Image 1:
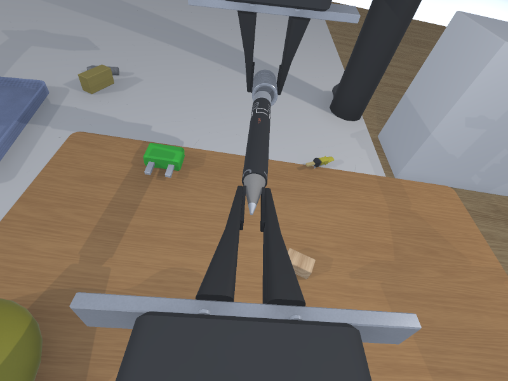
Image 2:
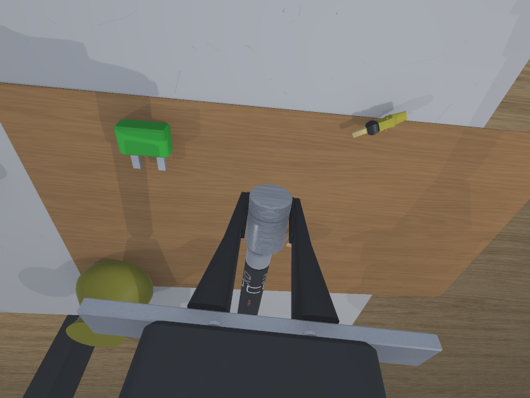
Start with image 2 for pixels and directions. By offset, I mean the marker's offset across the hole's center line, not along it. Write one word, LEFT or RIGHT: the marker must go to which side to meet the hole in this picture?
RIGHT

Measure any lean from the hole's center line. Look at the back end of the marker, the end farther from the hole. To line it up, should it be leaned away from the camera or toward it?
Toward it

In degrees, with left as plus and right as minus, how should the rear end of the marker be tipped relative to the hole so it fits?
-2°
